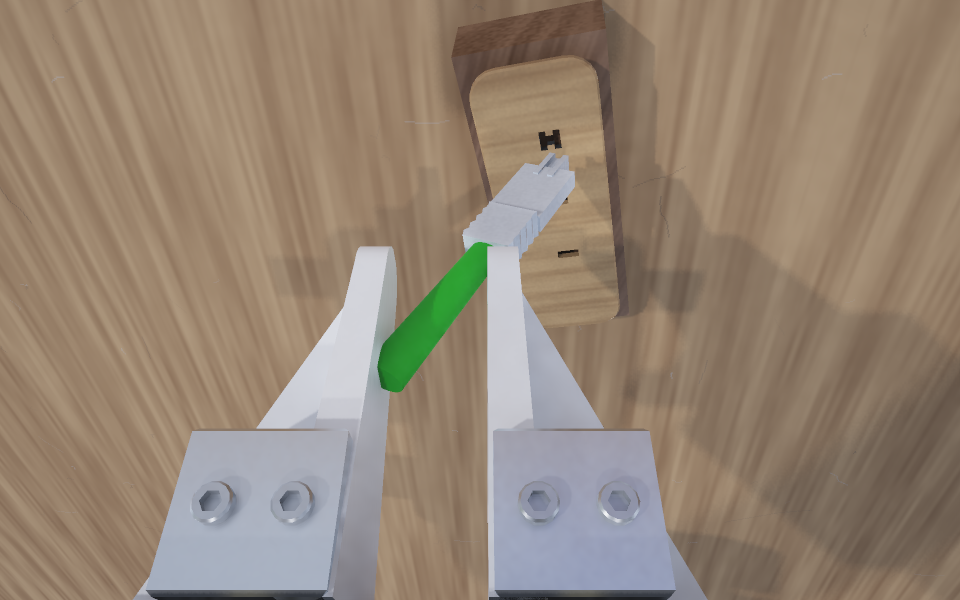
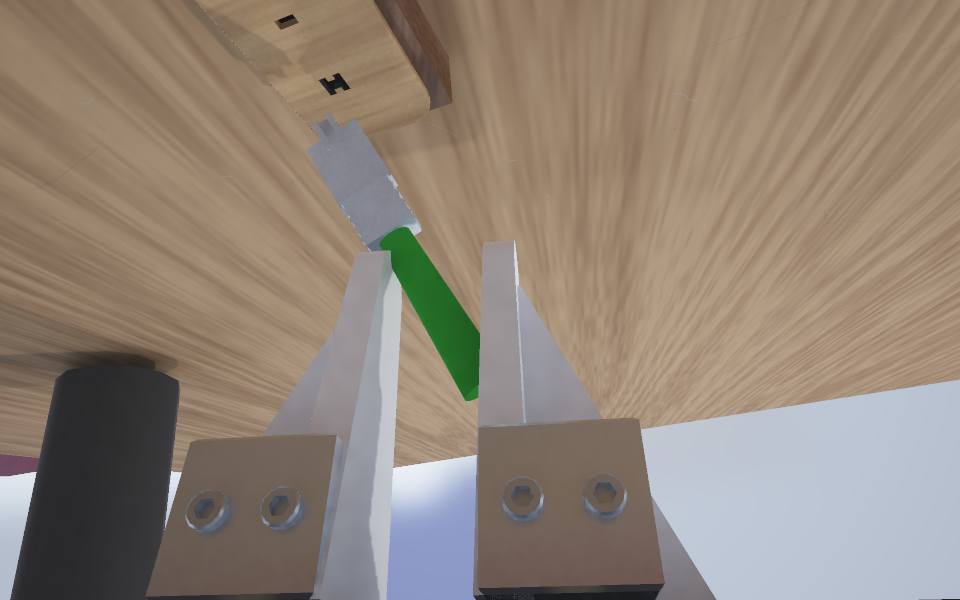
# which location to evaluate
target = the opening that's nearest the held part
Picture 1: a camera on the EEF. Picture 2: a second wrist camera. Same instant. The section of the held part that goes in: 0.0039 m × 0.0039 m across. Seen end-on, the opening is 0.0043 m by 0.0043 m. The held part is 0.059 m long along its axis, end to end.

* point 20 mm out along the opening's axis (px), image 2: (334,170)
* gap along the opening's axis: 9 mm
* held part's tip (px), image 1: (559,162)
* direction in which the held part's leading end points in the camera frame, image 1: [0.48, -0.63, 0.61]
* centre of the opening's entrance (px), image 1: (550,140)
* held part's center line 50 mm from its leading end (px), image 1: (418,333)
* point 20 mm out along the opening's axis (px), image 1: (549,195)
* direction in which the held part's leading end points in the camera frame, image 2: [-0.49, -0.74, 0.45]

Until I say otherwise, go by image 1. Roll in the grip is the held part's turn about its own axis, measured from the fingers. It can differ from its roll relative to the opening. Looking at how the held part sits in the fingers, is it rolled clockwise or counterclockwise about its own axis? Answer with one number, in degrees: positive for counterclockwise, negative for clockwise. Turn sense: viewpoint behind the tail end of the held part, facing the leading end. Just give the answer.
8
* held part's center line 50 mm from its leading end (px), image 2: (454,335)
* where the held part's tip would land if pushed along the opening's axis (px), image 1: (559,139)

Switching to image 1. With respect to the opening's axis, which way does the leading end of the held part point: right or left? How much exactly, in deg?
right, 24°

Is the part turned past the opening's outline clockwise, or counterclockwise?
clockwise

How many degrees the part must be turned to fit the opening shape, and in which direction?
5° counterclockwise
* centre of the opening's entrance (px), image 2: (334,84)
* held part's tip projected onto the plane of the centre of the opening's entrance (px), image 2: (325,87)
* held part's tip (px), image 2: (324,124)

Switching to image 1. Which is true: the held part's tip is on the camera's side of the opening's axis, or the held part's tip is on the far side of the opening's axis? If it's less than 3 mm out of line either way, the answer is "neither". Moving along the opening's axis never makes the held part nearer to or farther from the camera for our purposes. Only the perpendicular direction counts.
neither
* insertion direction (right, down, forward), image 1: [0.08, -0.69, 0.72]

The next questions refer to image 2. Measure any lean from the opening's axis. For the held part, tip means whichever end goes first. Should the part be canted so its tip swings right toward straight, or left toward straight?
Right

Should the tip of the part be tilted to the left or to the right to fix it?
The tip should be tilted to the right.
